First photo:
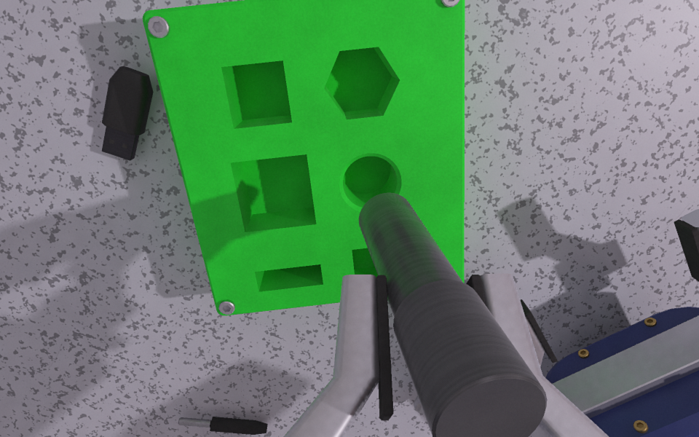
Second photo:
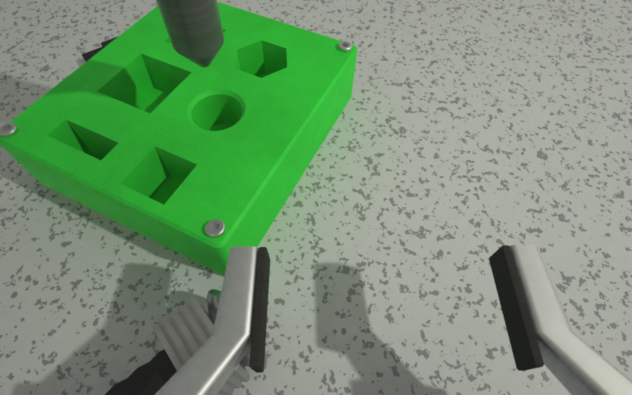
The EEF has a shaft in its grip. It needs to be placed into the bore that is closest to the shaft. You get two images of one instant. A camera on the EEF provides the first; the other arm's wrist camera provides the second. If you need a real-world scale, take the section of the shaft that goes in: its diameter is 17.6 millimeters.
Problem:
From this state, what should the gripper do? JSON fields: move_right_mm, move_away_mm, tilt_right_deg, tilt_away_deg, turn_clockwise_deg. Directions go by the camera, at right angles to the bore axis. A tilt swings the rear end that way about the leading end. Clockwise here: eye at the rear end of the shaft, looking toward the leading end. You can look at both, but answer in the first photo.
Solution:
{"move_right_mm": -0.5, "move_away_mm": 0.1, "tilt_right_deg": -4, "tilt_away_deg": -6, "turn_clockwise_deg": 0}
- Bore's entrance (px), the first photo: x=370, y=183
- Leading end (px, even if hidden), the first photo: x=378, y=204
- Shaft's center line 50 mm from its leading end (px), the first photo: x=424, y=292
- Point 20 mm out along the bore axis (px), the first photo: x=376, y=201
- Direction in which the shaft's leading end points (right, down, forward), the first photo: [-0.16, -0.45, 0.88]
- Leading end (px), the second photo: x=204, y=62
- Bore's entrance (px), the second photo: x=216, y=109
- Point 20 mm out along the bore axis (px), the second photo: x=205, y=70
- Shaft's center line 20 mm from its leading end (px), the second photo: x=191, y=15
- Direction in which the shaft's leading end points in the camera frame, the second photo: [-0.06, 0.42, 0.91]
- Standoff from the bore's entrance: 23.7 mm
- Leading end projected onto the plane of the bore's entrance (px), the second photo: x=217, y=109
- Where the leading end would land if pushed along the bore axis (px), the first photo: x=371, y=183
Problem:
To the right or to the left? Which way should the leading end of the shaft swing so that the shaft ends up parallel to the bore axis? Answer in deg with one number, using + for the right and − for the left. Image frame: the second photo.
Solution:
0
